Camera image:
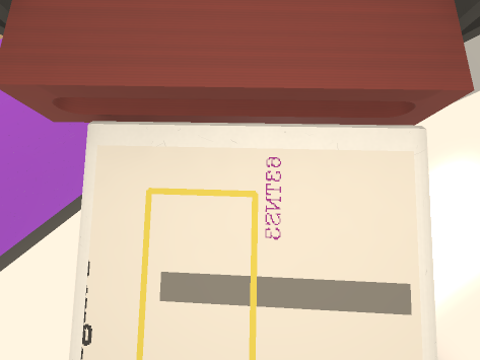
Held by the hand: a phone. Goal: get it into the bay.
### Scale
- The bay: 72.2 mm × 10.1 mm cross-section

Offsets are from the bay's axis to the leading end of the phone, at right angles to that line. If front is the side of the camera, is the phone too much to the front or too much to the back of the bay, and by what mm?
Too much to the back, 3 mm.

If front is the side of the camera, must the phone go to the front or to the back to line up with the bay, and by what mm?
To the front, 3 mm.

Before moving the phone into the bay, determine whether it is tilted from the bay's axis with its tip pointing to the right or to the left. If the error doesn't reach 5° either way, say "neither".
neither

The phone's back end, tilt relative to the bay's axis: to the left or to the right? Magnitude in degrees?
1° left

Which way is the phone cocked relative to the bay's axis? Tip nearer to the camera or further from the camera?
nearer

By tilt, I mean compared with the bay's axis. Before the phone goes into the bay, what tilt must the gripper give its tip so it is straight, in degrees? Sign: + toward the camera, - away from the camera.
-11°

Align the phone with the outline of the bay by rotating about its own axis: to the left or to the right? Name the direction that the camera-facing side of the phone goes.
right

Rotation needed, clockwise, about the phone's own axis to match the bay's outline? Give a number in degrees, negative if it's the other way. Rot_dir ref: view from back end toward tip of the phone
6
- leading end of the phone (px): (251, 124)
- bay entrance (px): (235, 108)
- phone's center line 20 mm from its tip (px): (249, 223)
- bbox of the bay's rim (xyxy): [51, 97, 414, 117]
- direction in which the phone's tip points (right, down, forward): [0.02, -0.99, 0.13]
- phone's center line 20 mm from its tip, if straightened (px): (251, 225)
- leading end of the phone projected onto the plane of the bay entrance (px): (251, 113)
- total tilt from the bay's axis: 11°
